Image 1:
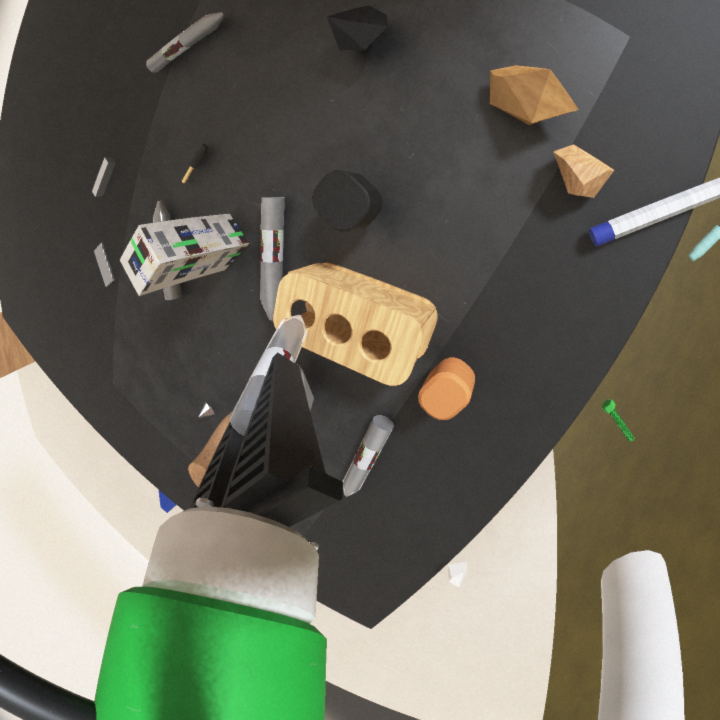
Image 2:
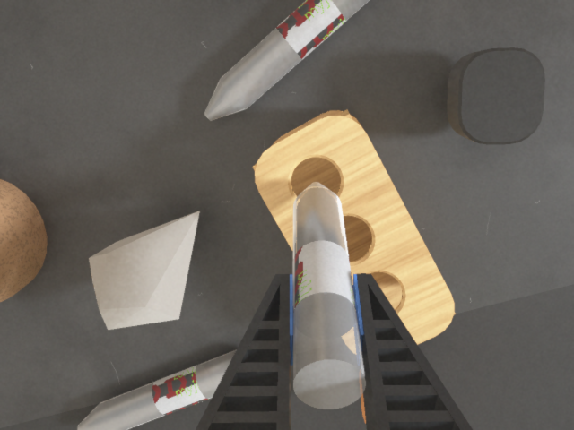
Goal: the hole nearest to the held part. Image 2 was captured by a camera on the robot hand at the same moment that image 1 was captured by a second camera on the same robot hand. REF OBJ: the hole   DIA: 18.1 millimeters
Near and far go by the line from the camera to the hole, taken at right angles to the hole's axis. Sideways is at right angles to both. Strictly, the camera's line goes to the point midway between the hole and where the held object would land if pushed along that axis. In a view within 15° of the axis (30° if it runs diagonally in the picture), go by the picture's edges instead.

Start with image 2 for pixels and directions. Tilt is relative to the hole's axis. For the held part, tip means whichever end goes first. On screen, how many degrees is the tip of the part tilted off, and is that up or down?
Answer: 20°, up
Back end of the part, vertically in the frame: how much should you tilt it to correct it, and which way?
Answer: 20°, up
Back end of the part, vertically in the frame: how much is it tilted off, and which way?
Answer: 20°, down
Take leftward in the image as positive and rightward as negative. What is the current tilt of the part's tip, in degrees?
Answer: 4°
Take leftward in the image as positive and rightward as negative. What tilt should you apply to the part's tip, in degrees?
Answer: -4°
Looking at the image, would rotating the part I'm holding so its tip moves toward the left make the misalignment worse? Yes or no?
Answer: Yes
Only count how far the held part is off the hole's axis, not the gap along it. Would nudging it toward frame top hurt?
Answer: No
